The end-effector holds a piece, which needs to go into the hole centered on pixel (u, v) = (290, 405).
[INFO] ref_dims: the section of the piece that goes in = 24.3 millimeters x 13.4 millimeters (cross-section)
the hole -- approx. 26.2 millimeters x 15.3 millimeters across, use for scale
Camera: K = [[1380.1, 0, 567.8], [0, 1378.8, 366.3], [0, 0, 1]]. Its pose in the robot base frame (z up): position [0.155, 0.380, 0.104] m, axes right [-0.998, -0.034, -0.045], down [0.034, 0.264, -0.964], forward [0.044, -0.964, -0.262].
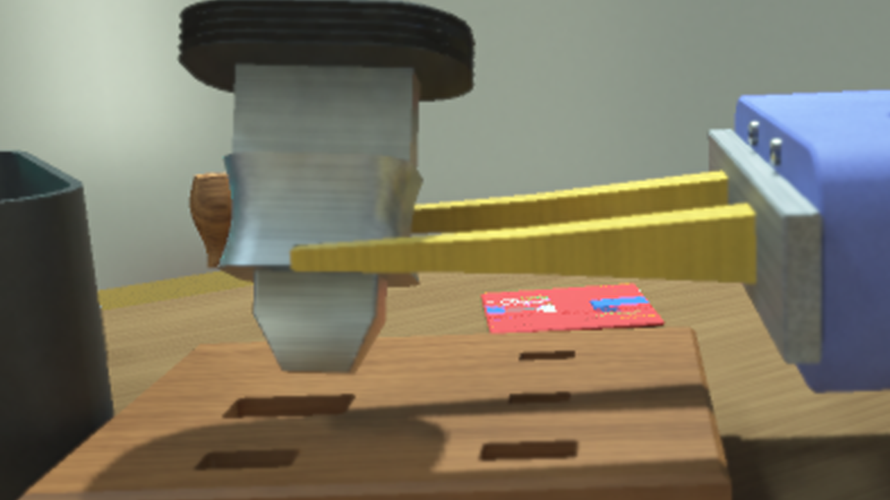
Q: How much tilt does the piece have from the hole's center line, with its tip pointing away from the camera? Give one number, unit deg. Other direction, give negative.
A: -18

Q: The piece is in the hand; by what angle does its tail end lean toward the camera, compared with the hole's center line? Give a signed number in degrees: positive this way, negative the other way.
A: -18

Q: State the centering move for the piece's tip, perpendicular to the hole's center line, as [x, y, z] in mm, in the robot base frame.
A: [10.7, -16.7, 0.0]

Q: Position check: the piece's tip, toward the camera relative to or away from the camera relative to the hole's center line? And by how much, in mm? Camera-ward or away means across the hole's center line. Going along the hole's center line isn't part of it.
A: Toward, 18.8 mm

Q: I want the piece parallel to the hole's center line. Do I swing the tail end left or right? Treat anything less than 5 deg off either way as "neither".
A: Left

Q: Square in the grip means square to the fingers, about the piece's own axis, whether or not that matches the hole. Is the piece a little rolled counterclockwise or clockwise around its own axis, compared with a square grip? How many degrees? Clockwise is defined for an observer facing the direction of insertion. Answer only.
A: Clockwise, 1 deg

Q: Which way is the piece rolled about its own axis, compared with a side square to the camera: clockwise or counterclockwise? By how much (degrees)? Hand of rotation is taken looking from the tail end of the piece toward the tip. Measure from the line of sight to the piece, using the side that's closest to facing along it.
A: Clockwise, 11 deg

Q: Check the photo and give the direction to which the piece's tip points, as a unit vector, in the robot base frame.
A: [0.06, 0.33, -0.94]

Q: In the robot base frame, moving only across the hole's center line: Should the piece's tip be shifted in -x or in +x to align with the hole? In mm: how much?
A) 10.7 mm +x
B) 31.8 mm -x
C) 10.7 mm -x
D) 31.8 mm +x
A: A

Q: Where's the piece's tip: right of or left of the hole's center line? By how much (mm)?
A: Right, 6.3 mm

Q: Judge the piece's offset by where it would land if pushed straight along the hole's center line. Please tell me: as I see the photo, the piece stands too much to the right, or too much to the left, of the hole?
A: Too much to the right

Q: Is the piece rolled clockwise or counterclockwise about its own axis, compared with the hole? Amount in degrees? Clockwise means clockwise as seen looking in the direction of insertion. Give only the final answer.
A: Counterclockwise, 1 deg

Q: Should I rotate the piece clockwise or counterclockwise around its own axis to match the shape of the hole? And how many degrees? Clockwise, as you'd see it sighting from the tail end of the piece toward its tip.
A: Clockwise, 1 deg

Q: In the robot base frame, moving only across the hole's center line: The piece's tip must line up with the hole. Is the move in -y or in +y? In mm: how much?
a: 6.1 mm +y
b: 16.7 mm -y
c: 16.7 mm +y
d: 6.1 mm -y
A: b

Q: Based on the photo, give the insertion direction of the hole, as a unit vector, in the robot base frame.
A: [0.00, 0.00, -1.00]
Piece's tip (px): [318, 372]
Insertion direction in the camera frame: [0.04, 0.96, 0.26]
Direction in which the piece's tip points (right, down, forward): [-0.03, 1.00, -0.07]
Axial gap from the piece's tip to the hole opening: 11.6 mm
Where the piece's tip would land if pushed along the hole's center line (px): [323, 428]
